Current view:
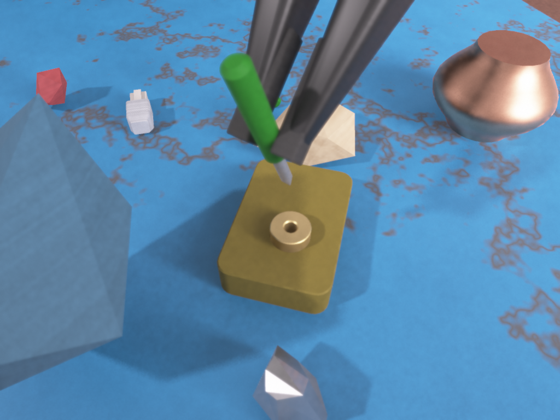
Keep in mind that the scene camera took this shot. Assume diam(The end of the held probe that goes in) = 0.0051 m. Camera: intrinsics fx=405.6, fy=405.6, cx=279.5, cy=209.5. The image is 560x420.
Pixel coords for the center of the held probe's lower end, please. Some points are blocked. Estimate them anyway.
[289, 184]

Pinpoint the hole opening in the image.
[290, 226]

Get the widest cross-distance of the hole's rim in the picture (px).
13 px

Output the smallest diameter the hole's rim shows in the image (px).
11 px

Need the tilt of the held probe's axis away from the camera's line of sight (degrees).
28°

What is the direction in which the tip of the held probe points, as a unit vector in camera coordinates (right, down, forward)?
[0.21, 0.36, 0.91]

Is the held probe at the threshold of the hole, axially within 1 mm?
No

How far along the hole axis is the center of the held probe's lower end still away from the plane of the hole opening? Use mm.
31.8 mm

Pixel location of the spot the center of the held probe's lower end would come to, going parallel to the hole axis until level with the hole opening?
[287, 228]

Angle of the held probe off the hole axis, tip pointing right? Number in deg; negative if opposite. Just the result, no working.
12

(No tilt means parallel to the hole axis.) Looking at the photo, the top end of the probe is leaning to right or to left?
left

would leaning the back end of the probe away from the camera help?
yes

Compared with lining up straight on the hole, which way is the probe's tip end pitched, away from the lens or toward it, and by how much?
Away from the lens, 18°

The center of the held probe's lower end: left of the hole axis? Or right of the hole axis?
Left

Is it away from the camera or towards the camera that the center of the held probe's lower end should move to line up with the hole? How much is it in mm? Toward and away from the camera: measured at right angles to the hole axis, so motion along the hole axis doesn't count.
Away, 1.0 mm

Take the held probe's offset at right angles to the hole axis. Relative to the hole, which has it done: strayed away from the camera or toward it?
toward
